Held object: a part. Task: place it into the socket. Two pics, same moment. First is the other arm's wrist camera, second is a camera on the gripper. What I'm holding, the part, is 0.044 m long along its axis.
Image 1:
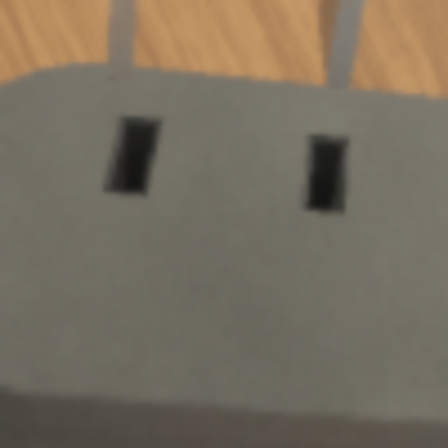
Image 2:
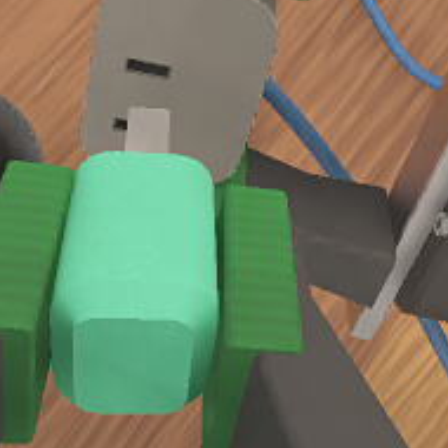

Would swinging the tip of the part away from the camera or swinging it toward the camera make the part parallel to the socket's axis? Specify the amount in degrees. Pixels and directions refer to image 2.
toward, 1 degree
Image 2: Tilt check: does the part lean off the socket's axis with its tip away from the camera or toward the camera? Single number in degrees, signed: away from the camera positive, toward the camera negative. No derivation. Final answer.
1
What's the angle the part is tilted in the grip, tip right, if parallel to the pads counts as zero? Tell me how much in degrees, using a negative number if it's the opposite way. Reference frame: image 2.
-2
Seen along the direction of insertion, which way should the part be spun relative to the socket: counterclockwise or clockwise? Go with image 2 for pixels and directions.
It should be spun clockwise.
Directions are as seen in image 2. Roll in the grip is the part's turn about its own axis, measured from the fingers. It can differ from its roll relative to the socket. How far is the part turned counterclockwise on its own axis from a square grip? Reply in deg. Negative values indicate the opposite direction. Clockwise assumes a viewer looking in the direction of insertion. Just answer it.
3
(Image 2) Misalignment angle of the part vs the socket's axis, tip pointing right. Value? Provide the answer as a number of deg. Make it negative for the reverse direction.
-2
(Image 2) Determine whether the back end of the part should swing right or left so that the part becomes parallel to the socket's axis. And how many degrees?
left, 2 degrees
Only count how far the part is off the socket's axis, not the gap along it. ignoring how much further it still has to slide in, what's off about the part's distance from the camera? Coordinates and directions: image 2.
it's too far
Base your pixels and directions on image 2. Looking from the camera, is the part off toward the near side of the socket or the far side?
Far side
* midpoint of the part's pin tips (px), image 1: (228,53)
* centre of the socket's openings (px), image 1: (230,163)
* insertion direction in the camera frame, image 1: [-0.17, 0.77, 0.62]
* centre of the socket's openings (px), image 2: (141,99)
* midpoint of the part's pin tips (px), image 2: (147,142)
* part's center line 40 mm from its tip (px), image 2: (134,340)
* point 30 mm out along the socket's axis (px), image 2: (122,218)
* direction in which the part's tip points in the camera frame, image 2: [-0.08, -0.60, 0.80]
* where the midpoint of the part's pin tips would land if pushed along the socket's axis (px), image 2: (153,104)
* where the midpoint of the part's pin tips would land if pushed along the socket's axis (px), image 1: (219,185)
